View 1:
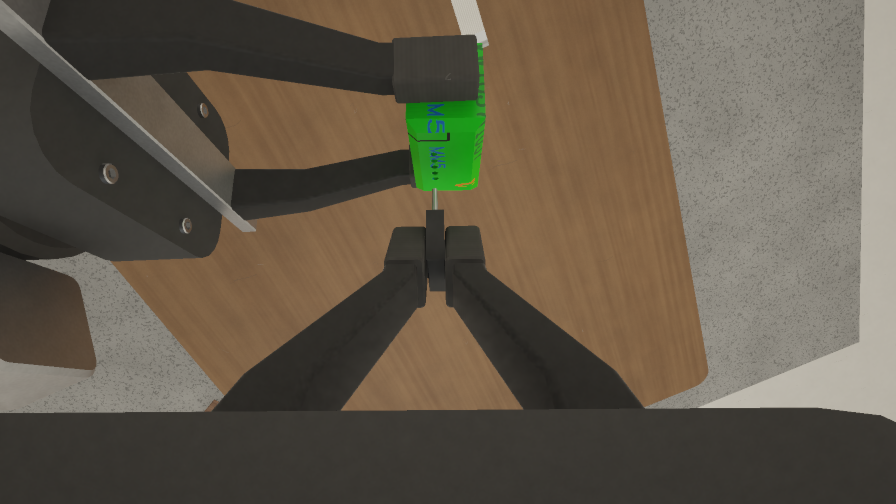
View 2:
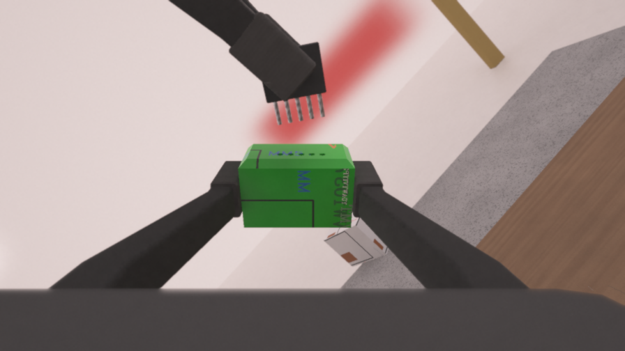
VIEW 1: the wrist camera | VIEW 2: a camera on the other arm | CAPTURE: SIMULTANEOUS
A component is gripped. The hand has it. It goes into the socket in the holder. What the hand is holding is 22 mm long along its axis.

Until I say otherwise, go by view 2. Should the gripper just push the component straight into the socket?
No. Swing the component's back end 10° to the right, pivoting on its leading end. Then push it straight in.
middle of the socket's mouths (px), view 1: (434, 167)
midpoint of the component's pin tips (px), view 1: (435, 204)
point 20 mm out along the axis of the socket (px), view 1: (434, 233)
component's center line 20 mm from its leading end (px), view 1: (436, 270)
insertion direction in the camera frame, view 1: [-0.01, -0.95, 0.32]
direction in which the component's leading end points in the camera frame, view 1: [-0.02, -0.88, 0.48]
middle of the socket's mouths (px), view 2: (301, 154)
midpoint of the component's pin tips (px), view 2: (301, 120)
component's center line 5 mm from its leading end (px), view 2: (298, 105)
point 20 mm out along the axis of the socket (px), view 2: (300, 93)
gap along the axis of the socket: 11 mm
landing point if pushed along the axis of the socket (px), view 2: (301, 154)
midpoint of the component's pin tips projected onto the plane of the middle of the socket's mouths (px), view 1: (435, 167)
